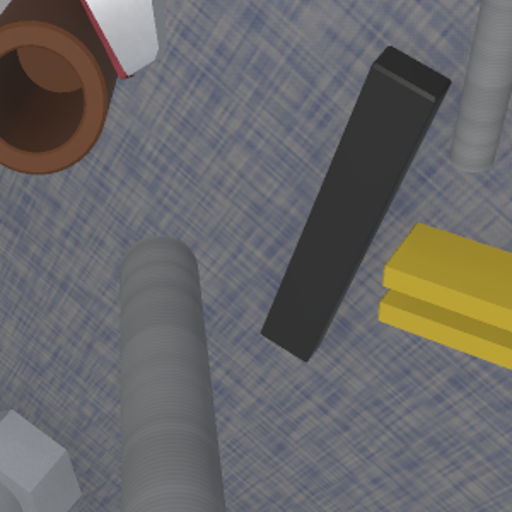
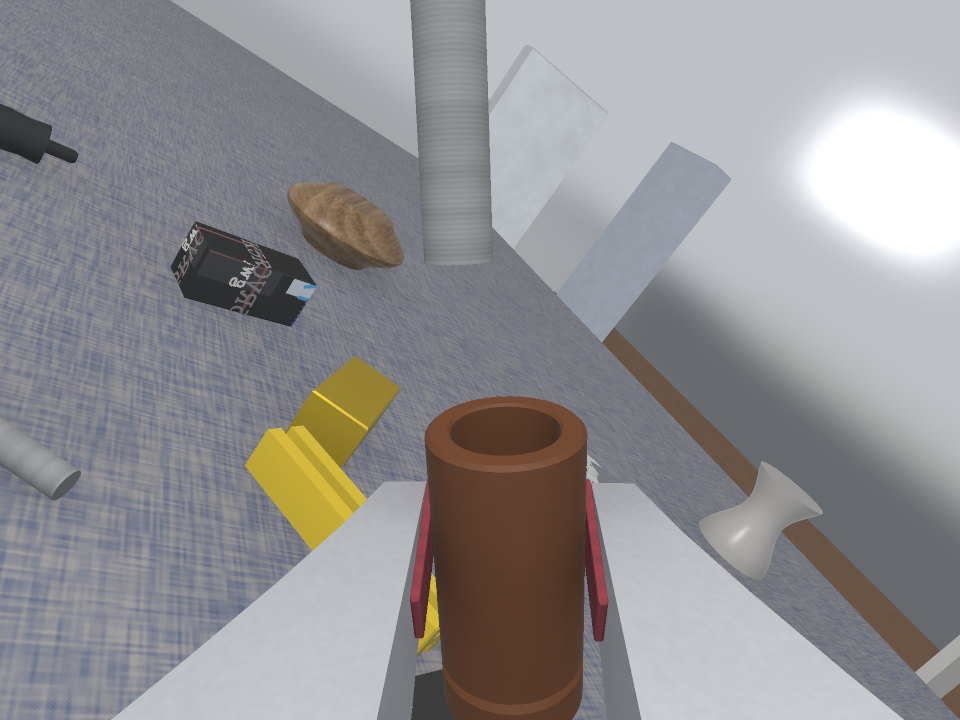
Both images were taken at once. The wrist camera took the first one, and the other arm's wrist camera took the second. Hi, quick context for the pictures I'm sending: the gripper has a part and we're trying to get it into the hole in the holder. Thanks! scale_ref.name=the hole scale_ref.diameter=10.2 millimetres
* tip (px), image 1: (158, 271)
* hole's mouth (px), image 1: (33, 101)
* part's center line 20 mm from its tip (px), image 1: (166, 388)
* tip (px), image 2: (458, 262)
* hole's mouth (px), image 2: (505, 427)
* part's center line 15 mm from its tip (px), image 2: (452, 119)
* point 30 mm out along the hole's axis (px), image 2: (494, 71)
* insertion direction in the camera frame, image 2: [0.04, 0.94, 0.35]
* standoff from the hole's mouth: 11.6 mm
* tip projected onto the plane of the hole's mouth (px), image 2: (464, 360)
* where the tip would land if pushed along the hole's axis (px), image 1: (162, 229)

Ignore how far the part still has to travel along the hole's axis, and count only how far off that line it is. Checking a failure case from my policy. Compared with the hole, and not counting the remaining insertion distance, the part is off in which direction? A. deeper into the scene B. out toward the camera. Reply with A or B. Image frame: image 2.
A

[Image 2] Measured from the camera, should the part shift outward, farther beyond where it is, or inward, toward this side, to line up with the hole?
Inward

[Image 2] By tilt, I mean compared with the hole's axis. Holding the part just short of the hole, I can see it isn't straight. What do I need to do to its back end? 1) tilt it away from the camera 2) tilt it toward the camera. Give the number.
2

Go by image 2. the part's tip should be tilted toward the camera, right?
no

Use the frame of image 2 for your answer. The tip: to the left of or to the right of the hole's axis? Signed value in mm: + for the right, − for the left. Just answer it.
-3.9

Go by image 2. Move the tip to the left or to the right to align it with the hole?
right

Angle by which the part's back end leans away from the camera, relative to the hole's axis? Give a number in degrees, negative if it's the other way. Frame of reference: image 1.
5
